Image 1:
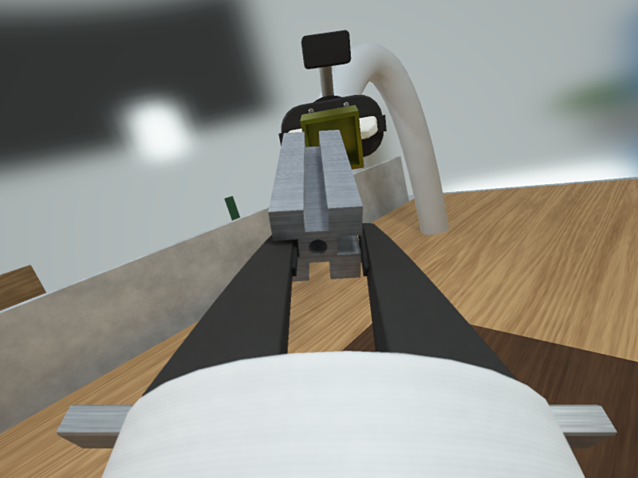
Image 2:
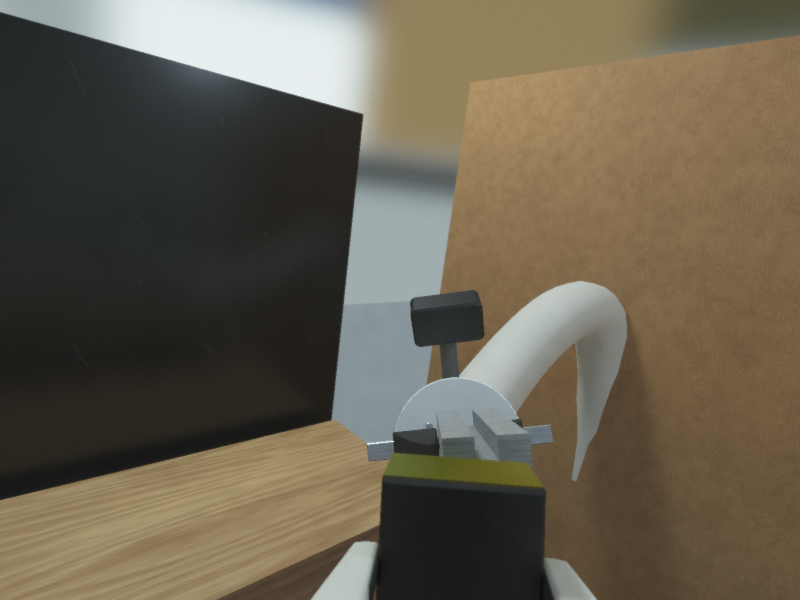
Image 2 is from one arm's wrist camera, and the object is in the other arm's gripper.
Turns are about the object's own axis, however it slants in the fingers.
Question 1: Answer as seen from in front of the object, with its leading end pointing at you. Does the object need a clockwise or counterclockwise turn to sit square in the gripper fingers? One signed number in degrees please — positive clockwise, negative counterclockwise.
-3
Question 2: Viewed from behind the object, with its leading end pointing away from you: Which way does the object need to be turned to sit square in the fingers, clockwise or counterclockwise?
clockwise
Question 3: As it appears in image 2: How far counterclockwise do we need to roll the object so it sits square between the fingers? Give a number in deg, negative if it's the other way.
+3
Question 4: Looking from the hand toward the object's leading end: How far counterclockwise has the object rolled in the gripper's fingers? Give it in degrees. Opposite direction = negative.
+3
